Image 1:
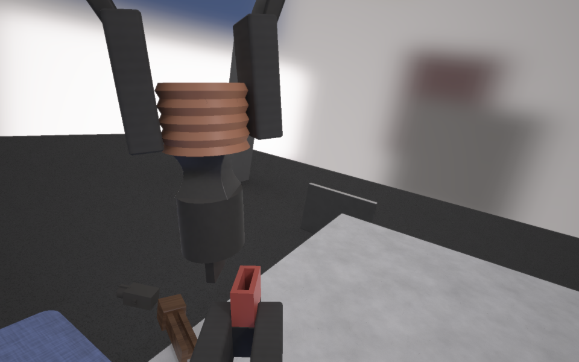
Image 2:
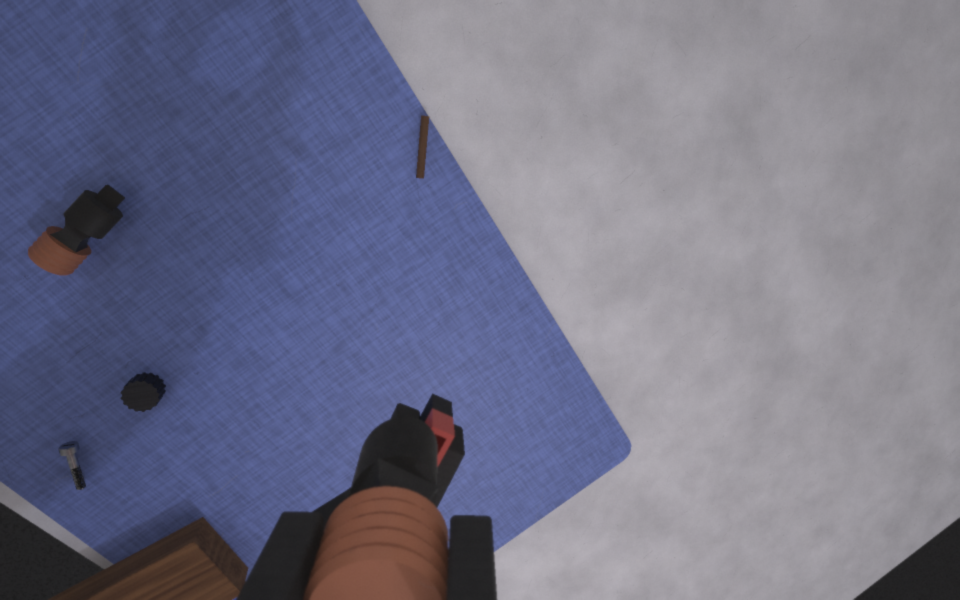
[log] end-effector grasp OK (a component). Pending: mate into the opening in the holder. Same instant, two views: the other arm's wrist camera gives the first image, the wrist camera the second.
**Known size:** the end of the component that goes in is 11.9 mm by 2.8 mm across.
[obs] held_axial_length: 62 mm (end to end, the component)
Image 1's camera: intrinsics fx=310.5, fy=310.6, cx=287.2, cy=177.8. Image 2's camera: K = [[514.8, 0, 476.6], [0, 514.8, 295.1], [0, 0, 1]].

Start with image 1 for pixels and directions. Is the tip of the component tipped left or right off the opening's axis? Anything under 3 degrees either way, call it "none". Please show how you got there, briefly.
Tip at [216, 273]
50 mm back along its center line: [205, 124]
If it were straight, that would be at [207, 123]
The difference has a component of 1.5 px left
At about 3.47 px/mm, that's 1.5 / 3.47 = 0.4 mm
Its rear end leans asin(0.4 / 50) = 0° that way
So: none
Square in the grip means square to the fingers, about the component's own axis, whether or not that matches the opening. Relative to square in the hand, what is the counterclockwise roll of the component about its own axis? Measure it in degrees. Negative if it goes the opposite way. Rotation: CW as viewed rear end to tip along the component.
-29
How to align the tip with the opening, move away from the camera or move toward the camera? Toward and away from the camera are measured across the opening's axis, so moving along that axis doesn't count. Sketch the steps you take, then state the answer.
Image 1: tip at [216, 273], opening at [246, 278]
Image 2: tip at [401, 434], opening at [431, 454]
Let g be the gap along the axis, d the offset away from image 1's camera, and s the offset to the right in image 1
s ≈ -9.8 mm
In image 1 it looks 2.5 mm out along the axis: 0.85 g + 0.53 d + 0.03 s = 2.5
In image 2 it looks -5.7 mm out along the axis: 0.5 g - 0.85 d + 0.19 s = -5.7
Solving: g = 0.3 mm, d = 4.7 mm
So: toward
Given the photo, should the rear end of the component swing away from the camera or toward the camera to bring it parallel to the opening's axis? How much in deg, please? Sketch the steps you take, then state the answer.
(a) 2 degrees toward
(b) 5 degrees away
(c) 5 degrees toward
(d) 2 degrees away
If it were straight, the component would be seen about 60° from end-on
It's seen about 58° from end-on
Its rear end leans 60 - 58 = 2° toward the camera, so its tip points away from the camera
So: d
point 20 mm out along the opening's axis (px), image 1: [244, 222]
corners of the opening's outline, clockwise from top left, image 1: [244, 268], [254, 268], [248, 290], [236, 289]
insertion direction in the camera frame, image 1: [0.00, 0.97, 0.24]
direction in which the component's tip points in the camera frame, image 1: [0.00, 0.96, 0.28]
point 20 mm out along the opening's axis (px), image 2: [430, 495]
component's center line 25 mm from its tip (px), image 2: [394, 487]
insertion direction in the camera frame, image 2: [-0.09, -0.22, 0.97]
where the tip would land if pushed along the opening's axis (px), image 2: [401, 433]
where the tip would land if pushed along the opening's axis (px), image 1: [216, 274]
